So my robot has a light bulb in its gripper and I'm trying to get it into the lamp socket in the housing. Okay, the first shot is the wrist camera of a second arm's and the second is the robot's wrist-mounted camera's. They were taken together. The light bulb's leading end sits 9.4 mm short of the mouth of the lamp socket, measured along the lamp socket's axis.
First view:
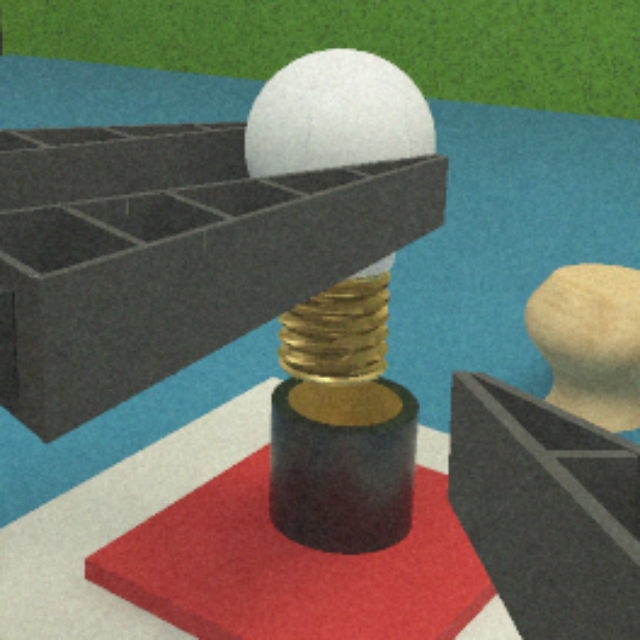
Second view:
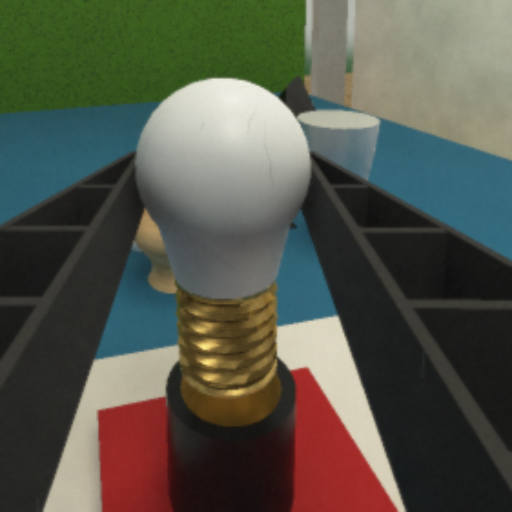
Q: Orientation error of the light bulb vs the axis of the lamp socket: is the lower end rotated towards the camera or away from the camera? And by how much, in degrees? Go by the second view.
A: 1° towards
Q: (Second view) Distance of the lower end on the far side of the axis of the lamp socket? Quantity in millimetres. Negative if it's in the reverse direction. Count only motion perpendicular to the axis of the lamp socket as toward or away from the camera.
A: -3.8
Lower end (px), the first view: (331,366)
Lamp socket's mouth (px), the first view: (344,400)
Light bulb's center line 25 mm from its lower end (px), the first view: (334,265)
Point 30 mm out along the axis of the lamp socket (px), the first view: (349,282)
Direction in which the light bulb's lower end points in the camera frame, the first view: [0.01, 0.97, 0.25]
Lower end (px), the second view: (228,363)
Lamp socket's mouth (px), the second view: (230,384)
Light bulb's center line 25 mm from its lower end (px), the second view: (225,273)
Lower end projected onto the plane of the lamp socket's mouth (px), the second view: (228,395)
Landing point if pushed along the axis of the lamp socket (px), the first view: (330,403)
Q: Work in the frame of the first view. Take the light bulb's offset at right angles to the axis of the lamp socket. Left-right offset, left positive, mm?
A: 3.2 mm
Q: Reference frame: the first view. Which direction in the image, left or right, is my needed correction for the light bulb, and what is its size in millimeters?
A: Right, 3.2 mm
